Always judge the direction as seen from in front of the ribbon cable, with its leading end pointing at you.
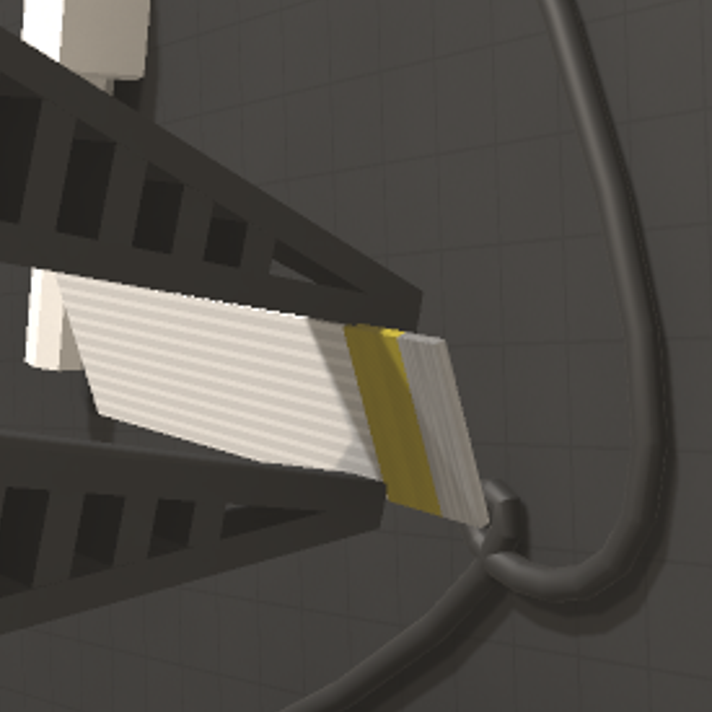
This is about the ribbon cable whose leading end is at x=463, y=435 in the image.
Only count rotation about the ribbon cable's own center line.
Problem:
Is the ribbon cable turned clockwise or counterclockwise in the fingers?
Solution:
counterclockwise
